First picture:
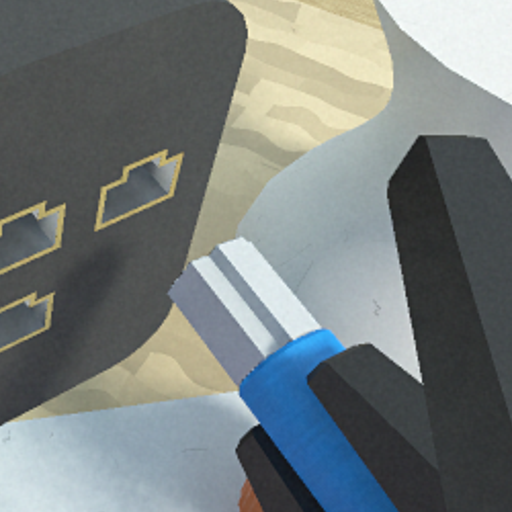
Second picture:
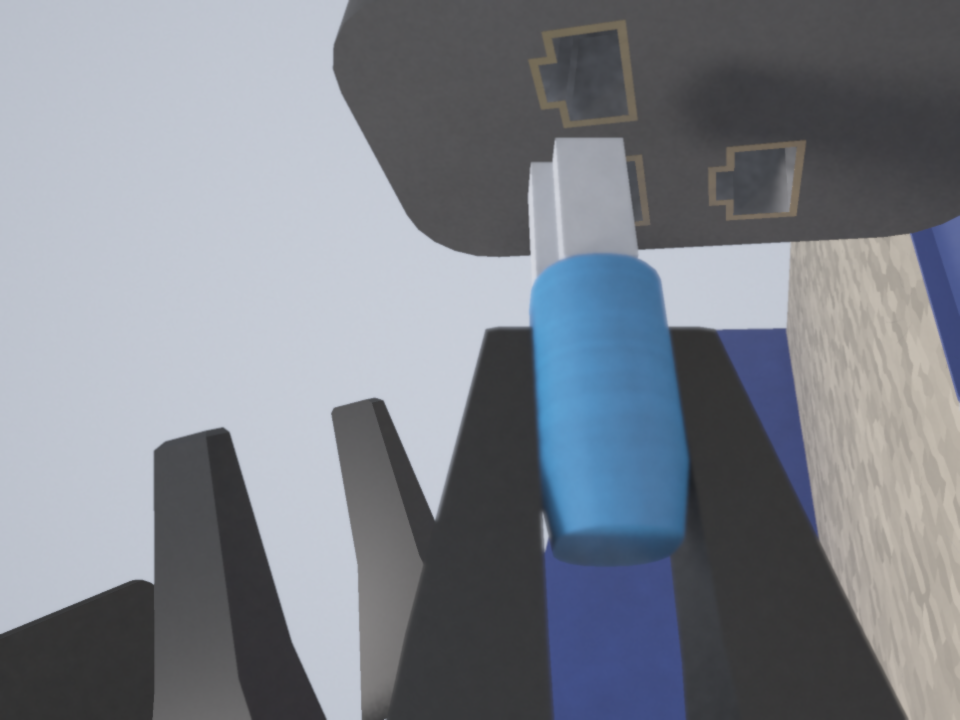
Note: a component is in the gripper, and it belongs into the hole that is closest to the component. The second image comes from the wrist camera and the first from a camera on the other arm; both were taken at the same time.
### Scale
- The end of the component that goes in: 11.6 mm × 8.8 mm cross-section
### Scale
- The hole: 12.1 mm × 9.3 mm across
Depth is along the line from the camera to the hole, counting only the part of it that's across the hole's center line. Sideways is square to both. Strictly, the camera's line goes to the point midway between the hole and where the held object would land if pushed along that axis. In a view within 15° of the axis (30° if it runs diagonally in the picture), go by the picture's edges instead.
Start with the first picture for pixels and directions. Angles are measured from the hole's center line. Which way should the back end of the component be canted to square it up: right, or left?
It should be canted right.
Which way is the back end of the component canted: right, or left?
It's canted left.
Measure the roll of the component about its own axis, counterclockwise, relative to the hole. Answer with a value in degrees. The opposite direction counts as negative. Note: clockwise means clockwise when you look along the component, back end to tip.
-16
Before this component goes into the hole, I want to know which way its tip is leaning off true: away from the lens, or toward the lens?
Toward the lens
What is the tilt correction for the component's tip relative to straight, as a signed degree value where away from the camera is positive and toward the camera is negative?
+7°
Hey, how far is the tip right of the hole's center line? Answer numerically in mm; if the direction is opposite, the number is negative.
0.0
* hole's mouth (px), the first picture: (138, 191)
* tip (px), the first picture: (208, 265)
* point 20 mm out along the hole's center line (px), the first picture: (232, 292)
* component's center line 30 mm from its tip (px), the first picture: (364, 464)
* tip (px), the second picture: (581, 178)
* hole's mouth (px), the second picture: (592, 78)
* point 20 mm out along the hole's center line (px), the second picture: (578, 214)
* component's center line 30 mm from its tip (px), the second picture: (606, 440)
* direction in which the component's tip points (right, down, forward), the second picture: [0.00, -0.86, 0.50]
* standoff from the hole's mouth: 15.1 mm
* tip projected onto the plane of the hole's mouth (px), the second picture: (592, 77)
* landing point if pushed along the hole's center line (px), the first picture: (139, 191)
